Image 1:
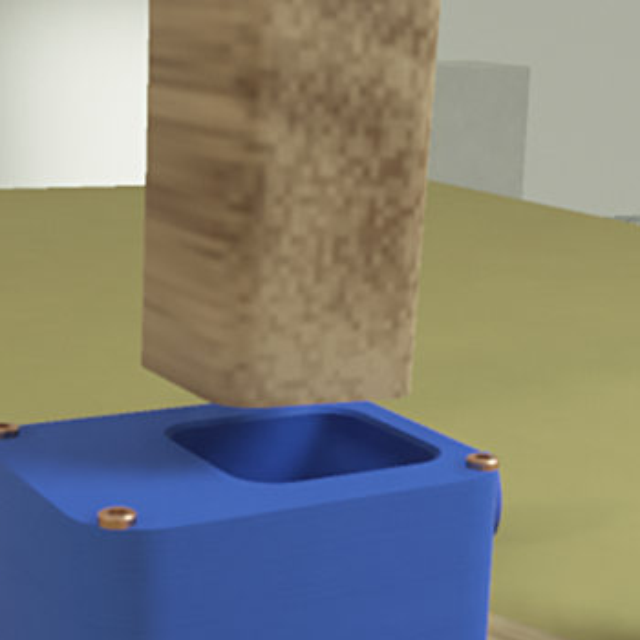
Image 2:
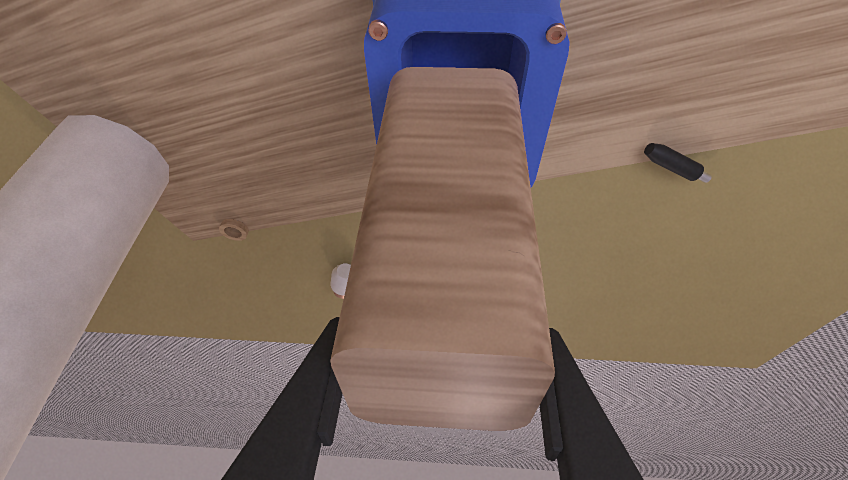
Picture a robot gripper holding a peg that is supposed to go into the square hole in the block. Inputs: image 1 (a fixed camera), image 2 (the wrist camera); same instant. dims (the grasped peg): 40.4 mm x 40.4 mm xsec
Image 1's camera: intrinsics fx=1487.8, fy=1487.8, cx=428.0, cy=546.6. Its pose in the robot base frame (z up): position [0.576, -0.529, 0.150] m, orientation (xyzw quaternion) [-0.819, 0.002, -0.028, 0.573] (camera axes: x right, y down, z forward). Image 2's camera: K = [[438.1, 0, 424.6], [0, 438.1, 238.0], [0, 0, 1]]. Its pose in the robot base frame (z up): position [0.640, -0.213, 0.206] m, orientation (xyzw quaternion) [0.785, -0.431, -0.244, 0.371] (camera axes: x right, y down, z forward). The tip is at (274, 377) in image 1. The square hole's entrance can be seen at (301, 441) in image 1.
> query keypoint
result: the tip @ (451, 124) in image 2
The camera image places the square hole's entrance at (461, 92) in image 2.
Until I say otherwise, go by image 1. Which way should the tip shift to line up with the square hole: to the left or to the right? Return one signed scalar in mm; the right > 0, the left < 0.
5
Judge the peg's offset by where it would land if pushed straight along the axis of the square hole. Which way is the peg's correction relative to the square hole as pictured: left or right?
Right
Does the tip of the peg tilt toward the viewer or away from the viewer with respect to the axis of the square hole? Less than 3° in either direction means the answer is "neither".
neither
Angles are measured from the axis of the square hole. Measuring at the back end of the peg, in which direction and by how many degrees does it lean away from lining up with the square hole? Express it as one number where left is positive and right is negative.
-2°
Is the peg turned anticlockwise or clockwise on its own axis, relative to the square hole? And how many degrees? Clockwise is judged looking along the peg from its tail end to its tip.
0°
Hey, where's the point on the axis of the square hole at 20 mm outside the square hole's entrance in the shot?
(303, 335)
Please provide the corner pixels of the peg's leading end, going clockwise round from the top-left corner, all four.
(127, 359), (316, 350), (426, 396), (223, 410)
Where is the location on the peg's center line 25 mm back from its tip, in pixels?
(281, 239)
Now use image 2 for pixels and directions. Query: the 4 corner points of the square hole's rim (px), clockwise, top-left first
(399, 33), (530, 36), (511, 140), (405, 136)
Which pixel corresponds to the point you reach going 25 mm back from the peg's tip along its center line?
(449, 173)
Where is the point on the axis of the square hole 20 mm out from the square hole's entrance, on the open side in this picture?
(460, 129)
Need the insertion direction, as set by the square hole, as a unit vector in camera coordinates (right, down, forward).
[0.06, -0.79, 0.61]
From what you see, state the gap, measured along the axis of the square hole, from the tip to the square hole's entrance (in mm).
12
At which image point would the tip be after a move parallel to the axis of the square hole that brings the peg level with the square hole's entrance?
(452, 102)
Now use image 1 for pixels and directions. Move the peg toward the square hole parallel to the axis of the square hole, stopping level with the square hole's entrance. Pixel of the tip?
(273, 440)
